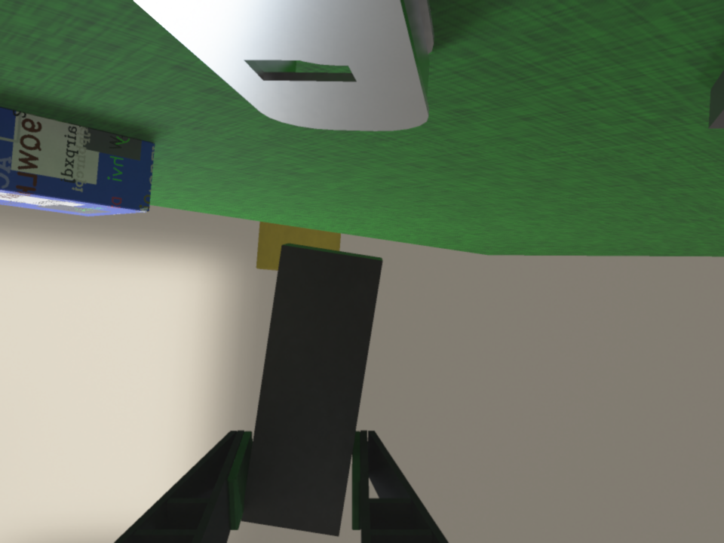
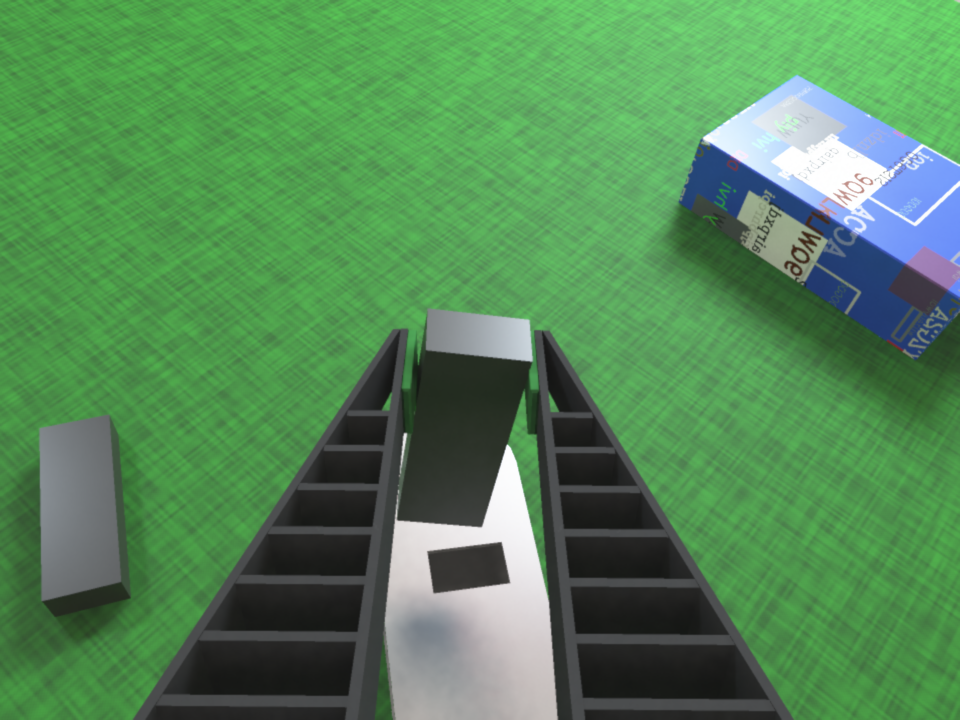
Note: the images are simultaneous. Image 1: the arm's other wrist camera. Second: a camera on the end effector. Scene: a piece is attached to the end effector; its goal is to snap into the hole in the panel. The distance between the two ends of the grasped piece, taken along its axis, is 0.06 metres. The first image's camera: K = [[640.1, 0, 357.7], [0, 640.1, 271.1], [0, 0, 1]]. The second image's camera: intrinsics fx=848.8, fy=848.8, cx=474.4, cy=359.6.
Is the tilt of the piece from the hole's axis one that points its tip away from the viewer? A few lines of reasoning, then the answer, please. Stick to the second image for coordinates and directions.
Tip at (440,503)
50 mm back along its center line: (471,368)
If it were straight, that would be at (451,387)
The difference has a component of 22.0 px away from the viewer
At about 3.85 px/mm, that's 22.0 / 3.85 = 5.7 mm
Its rear end leans asin(5.7 / 50) = 7° that way, so its tip points toward the viewer
Answer: No
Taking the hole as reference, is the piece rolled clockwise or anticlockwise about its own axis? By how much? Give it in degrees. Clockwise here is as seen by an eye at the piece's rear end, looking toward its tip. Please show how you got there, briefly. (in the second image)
Across its tip, its midline runs from (397,500) to (481,507)
Matched to the hole, that would run from (398,506) to (481,501)
So it's rolled about 10° clockwise
Answer: Clockwise, 10°
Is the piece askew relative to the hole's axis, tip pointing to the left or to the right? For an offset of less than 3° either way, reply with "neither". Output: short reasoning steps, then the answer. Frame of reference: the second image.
Tip at (440,503)
50 mm back along its center line: (471,368)
If it were straight, that would be at (451,387)
The difference has a component of 16.7 px to the right
At about 4.81 px/mm, that's 16.7 / 4.81 = 3.5 mm
Its rear end leans asin(3.5 / 50) = 4° that way, so its tip points to the left
Answer: Left
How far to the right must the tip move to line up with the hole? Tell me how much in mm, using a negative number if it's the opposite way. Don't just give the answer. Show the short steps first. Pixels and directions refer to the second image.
Tip at (440,503), hole at (468,567)
Gap along the axis ≈ 39.4 mm
Pushed straight in, it lands at (433,569)
Its miss has a component of 34.3 px to the left
Scale that way ≈ 3.46 px/mm
Offset = 34.3 / 3.46 = 9.9 mm
Answer: +9.9
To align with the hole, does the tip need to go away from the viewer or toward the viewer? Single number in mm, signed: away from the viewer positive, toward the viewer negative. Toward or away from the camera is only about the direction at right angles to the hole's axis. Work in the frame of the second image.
+2.2
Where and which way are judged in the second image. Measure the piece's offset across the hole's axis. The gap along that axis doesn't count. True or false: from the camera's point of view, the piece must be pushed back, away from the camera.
True
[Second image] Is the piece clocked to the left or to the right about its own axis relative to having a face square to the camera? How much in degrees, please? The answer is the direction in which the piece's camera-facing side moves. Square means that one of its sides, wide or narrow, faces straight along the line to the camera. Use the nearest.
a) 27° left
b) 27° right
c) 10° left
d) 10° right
d
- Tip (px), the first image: (333,251)
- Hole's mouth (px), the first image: (301,71)
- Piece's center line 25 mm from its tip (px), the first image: (316,363)
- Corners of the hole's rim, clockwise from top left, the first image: (243,59), (345,60), (356,81), (263,80)
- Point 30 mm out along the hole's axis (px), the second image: (476,518)
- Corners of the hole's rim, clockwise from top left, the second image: (427,551), (501,541), (510,583), (433,593)
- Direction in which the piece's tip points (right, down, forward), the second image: [-0.16, 0.69, 0.71]
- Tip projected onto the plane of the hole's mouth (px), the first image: (347,72)
